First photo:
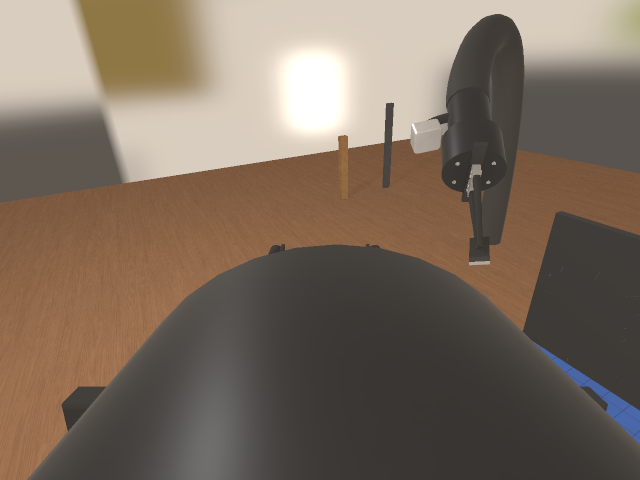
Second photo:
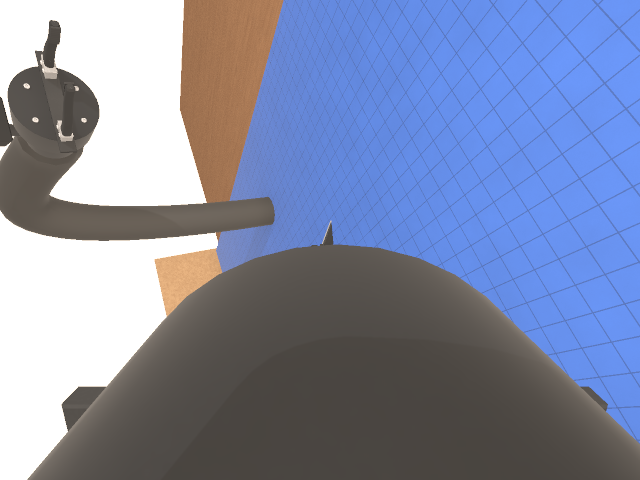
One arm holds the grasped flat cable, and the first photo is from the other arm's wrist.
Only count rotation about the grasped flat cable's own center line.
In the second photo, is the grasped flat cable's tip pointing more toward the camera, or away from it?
Away
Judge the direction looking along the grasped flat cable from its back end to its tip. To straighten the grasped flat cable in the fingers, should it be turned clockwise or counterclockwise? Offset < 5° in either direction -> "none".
Counterclockwise
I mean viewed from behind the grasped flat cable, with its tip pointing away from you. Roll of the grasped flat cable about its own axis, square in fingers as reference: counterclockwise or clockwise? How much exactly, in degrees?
19° clockwise
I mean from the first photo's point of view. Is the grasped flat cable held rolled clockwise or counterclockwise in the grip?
Counterclockwise
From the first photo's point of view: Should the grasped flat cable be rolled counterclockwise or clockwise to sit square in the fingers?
Clockwise
